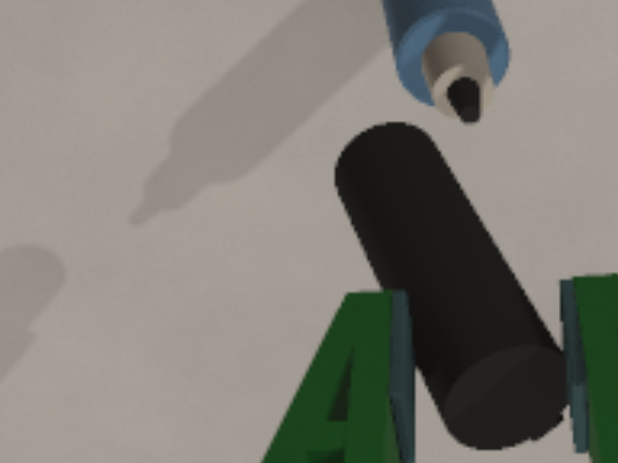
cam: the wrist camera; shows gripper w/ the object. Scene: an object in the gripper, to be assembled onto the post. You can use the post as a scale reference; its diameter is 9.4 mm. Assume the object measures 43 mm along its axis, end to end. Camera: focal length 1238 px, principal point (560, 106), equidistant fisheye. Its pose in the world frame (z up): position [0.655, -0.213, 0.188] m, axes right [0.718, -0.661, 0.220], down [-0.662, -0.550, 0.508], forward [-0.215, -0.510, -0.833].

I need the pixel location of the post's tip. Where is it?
(470, 115)
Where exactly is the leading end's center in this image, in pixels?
(386, 168)
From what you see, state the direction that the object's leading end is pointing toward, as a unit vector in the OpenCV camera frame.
[-0.38, -0.48, 0.79]
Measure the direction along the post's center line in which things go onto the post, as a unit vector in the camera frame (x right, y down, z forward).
[-0.22, -0.51, 0.83]
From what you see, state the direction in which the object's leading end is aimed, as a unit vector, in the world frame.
[-0.13, 0.11, -0.99]
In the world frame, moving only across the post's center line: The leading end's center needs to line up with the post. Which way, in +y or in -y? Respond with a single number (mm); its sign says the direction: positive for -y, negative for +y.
+8
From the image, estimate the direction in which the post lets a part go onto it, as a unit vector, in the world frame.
[0.00, 0.00, -1.00]
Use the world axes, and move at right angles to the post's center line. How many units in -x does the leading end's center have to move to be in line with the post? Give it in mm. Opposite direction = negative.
-9
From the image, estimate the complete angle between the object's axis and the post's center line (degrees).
10 degrees
